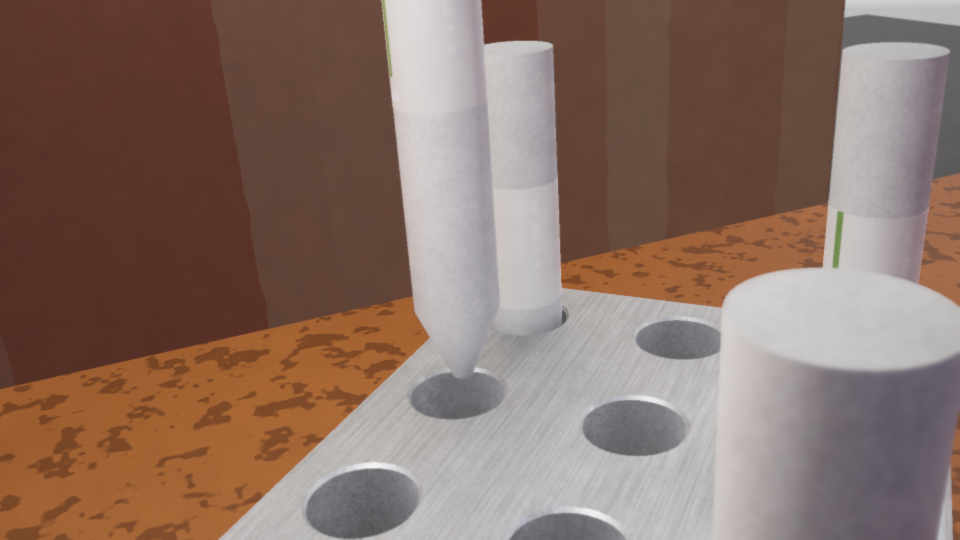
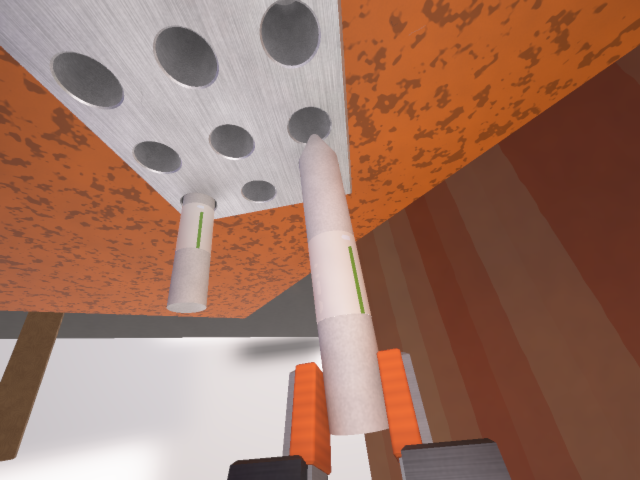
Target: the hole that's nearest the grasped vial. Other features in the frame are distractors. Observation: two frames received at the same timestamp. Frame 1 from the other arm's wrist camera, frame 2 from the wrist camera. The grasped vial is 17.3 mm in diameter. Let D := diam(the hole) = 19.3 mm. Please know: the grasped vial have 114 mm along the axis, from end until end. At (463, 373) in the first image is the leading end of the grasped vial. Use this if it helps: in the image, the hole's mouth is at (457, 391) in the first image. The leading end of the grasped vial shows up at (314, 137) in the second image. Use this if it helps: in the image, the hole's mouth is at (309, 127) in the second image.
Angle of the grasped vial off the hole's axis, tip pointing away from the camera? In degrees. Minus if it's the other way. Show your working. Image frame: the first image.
Tip at (463, 373)
50 mm back along its center line: (443, 138)
If it were straight, that would be at (443, 138)
The difference has a component of 0.0 px further from the camera
At about 1.36 px/mm, that's 0.0 / 1.36 = 0.0 mm
Its rear end leans asin(0.0 / 50) = 0° that way
Final answer: 0
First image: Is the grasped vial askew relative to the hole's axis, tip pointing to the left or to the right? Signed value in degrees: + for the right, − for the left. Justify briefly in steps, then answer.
Tip at (463, 373)
50 mm back along its center line: (443, 138)
If it were straight, that would be at (443, 138)
The difference has a component of 0.0 px to the left
At about 5.38 px/mm, that's 0.0 / 5.38 = 0.0 mm
Its rear end leans asin(0.0 / 50) = 0° that way
Final answer: 0
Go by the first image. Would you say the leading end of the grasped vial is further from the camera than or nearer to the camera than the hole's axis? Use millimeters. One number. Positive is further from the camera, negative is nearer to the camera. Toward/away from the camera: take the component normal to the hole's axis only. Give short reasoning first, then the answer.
The first image: tip at (463, 373), hole at (457, 391)
The second image: tip at (314, 137), hole at (309, 127)
Let g be the gap along the axis, d the offset away from the first image's camera, and s the offset to the right in the first image
s ≈ 1.4 mm
In the first image it looks 3.7 mm out along the axis: 0.86 g + 0.51 d = 3.7
In the second image it looks 1.3 mm across the axis (right is positive): 0.51 d - 0.86 s = 1.3
Solving: g = 1.4 mm, d = 4.9 mm
Final answer: 4.9
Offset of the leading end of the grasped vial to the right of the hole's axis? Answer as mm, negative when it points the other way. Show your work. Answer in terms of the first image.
Tip at (463, 373), hole at (457, 391)
Gap along the axis ≈ 1.3 mm
Pushed straight in, it lands at (463, 378)
Its miss has a component of 7.0 px to the right
Scale that way ≈ 4.86 px/mm
Offset = 7.0 / 4.86 = 1.4 mm
Final answer: 1.4
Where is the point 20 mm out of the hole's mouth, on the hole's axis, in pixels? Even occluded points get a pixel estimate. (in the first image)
(449, 302)
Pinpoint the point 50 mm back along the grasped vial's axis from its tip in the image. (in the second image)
(328, 227)
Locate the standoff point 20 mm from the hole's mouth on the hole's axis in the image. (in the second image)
(314, 158)
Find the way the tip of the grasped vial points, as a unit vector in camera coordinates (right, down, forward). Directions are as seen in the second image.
[-0.12, -0.87, 0.48]
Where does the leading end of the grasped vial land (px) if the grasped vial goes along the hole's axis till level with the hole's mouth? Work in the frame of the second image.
(313, 135)
